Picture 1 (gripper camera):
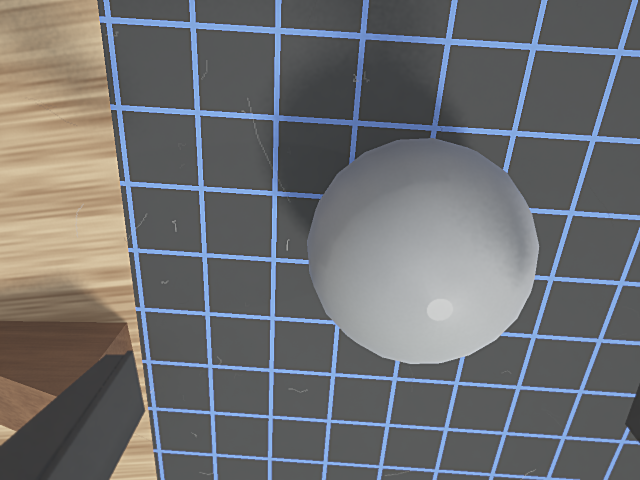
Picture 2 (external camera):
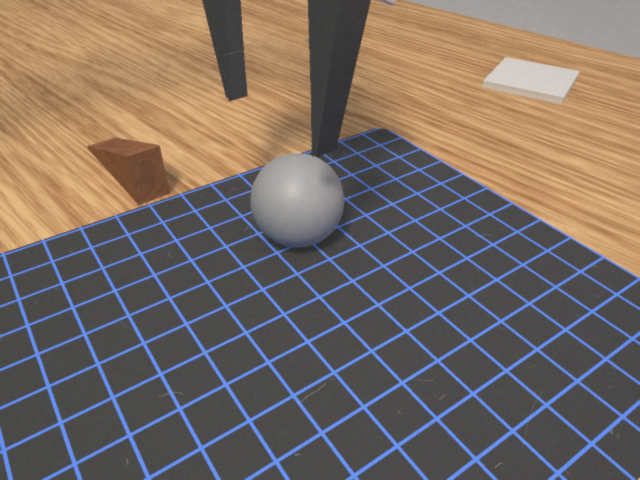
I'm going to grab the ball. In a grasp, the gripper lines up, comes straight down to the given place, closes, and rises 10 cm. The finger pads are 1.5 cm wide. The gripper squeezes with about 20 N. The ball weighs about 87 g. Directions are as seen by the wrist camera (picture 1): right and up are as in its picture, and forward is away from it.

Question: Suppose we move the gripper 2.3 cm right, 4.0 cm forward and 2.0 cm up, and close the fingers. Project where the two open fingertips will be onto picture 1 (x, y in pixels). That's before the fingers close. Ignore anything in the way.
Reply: (278, 268) and (617, 274)

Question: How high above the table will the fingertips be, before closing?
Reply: 4.1 cm

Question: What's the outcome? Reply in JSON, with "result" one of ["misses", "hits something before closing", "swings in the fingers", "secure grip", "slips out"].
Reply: {"result": "secure grip"}

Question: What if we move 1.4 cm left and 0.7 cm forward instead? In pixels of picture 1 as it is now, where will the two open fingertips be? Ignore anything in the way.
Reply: (85, 371) and (542, 382)

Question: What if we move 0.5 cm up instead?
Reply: (140, 357) and (634, 369)

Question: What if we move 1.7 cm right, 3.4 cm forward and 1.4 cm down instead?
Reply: (251, 394) and (608, 404)

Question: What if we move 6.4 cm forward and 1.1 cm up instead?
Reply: (216, 288) and (499, 293)

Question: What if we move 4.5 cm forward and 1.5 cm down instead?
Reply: (201, 383) and (525, 391)

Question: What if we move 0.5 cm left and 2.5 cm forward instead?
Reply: (161, 350) and (544, 358)

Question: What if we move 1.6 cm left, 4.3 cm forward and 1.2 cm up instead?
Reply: (142, 293) and (471, 299)
